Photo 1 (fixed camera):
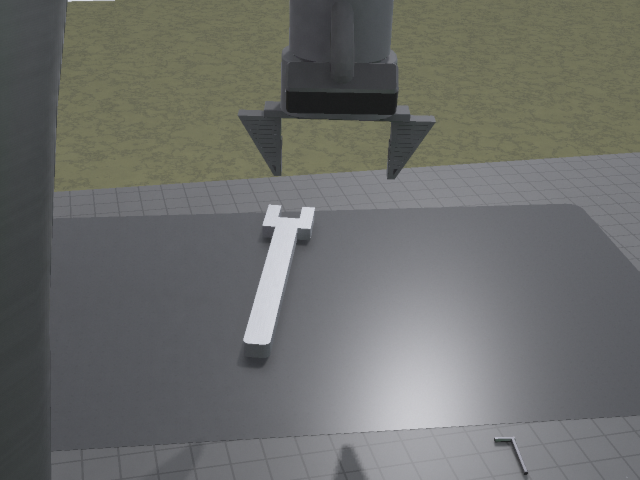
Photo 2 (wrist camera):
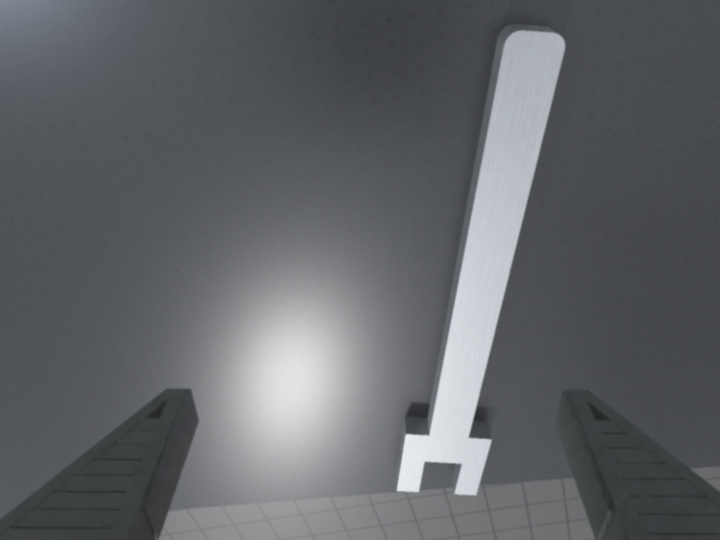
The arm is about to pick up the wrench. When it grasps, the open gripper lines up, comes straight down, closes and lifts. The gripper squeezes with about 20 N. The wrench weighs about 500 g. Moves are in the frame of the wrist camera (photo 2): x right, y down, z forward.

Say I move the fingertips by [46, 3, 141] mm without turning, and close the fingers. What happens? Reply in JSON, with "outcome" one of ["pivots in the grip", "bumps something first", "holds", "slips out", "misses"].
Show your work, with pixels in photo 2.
Open fingertips: [384, 337] and [551, 338]
Their height above the table: 6 mm
Way in: clear.
The fingers overlap it by 5 mm from their tips.
Width at the pads: 20 mm
Once gripped, the pads press on it about 5° from head-on.
Weight: about 500 g
Center of mass: [467, 334], 2 mm horizontally from the middle of where it's gripped
The pads can hold that.
Answer: {"outcome": "holds"}

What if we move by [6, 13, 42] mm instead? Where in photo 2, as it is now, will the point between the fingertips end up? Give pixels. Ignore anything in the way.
[390, 415]

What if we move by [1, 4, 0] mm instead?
[377, 423]

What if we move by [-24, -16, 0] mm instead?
[261, 329]

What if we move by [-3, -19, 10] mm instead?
[361, 311]

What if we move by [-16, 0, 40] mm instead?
[313, 371]

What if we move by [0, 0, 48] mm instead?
[370, 366]
